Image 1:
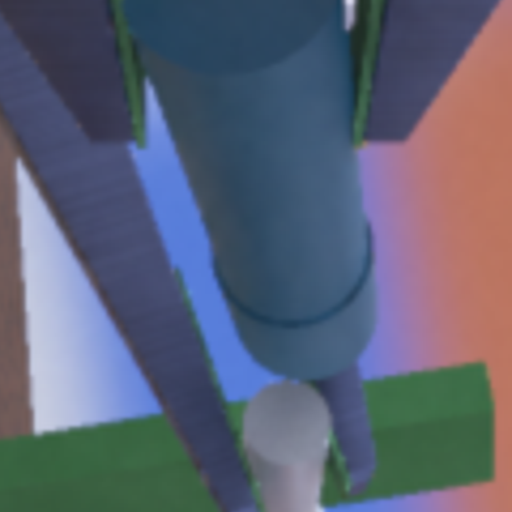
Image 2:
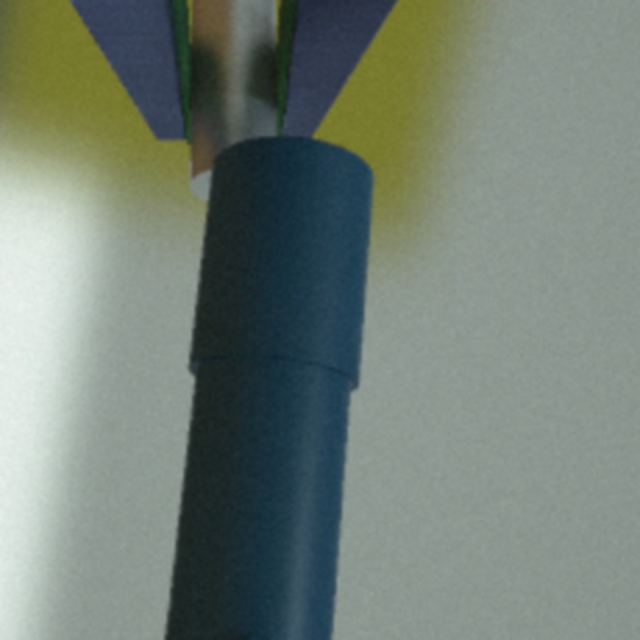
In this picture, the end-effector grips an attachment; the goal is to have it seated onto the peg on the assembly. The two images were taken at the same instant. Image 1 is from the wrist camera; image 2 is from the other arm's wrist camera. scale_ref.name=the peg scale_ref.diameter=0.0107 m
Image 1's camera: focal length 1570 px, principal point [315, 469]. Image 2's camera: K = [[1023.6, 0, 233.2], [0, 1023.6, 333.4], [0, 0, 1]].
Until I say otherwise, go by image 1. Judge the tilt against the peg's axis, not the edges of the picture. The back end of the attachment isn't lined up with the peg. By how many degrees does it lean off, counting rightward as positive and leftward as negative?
-5°
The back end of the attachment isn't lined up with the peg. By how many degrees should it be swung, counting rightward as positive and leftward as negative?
+5°
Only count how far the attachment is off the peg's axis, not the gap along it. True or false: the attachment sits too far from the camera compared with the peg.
True
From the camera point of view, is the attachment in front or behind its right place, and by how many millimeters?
Behind, 13.2 mm
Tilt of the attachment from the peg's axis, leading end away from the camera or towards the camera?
Away
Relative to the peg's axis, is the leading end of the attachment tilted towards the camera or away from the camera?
Away
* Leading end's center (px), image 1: [305, 311]
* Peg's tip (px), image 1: [287, 422]
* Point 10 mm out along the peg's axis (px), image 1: [288, 399]
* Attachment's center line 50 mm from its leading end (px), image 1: [270, 152]
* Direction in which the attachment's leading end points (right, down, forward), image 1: [0.06, 0.19, 0.98]
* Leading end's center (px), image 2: [292, 172]
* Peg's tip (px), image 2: [233, 186]
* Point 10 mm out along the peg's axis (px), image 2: [233, 264]
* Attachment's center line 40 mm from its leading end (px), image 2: [257, 542]
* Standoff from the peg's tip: 3.6 mm
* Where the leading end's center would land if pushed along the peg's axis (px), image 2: [292, 142]
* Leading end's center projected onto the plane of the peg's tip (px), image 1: [304, 321]
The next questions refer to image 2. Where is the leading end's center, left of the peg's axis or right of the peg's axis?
Right
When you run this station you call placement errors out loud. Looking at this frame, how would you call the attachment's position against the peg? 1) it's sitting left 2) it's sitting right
2
